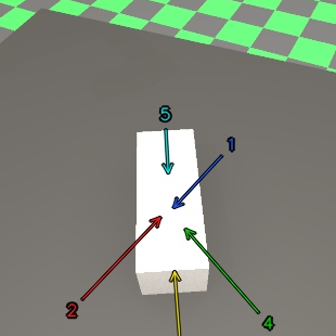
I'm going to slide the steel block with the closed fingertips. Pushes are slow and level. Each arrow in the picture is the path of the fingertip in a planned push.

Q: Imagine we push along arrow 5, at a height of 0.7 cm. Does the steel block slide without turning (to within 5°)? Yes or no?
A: Yes
